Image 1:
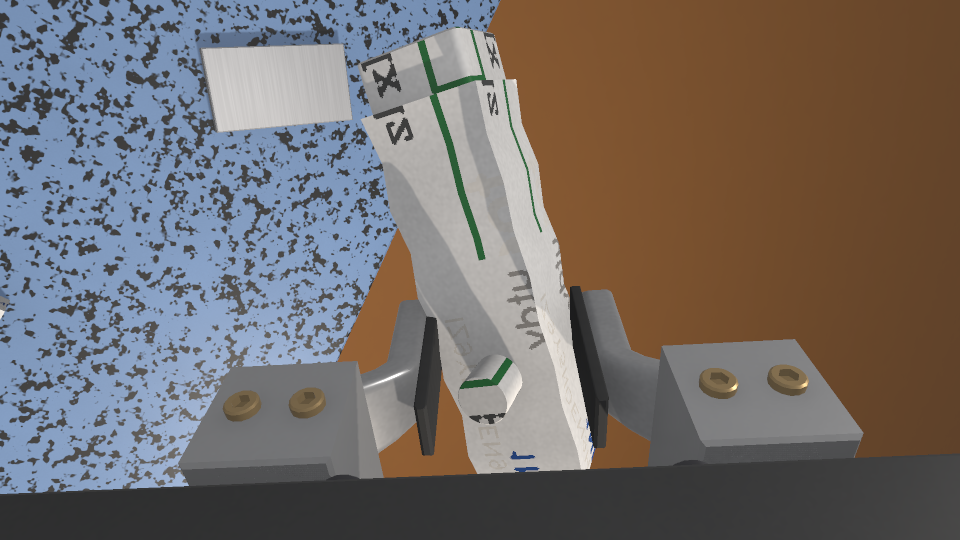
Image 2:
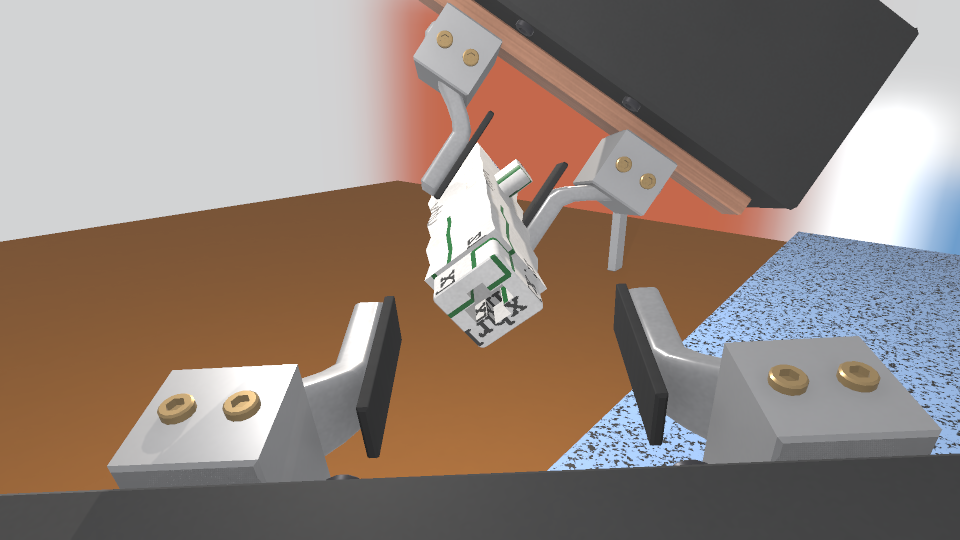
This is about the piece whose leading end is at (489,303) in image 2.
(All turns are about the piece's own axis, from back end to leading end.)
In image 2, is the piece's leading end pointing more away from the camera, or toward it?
toward
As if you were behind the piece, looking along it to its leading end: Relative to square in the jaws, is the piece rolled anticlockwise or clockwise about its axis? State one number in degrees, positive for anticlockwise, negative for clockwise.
19.1
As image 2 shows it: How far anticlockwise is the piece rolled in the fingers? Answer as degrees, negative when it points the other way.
-19.1
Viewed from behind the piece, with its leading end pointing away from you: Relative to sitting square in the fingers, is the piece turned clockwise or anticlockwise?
anticlockwise
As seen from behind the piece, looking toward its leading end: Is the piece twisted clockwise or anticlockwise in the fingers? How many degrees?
anticlockwise, 19.1°
